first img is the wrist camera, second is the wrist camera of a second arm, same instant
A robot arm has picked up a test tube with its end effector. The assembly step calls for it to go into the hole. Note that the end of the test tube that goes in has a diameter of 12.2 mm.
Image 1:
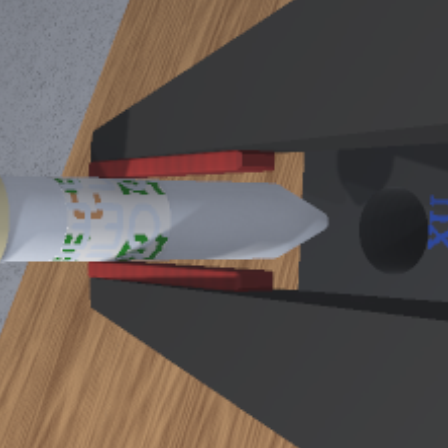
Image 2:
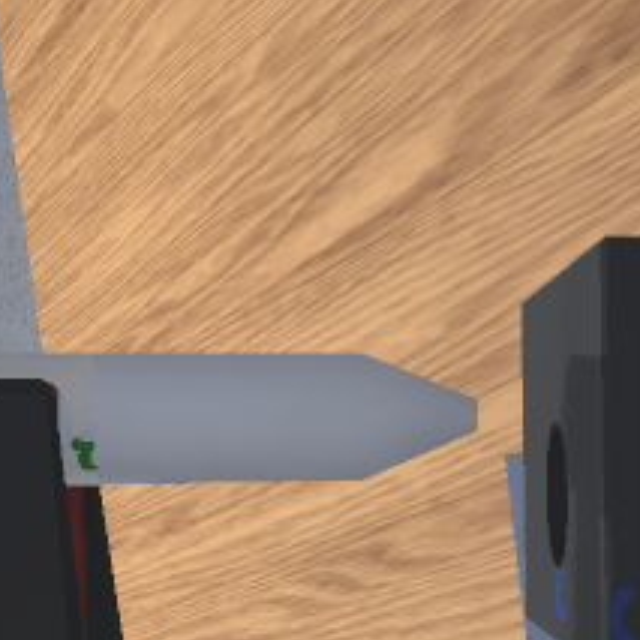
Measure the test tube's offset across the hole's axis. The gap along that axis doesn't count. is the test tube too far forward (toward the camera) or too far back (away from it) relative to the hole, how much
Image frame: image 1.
too far back, 8 mm
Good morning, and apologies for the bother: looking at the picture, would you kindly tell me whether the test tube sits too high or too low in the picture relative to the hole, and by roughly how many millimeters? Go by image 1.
Too high, by 2 mm
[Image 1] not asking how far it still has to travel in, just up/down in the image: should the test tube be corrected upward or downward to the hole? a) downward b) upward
a
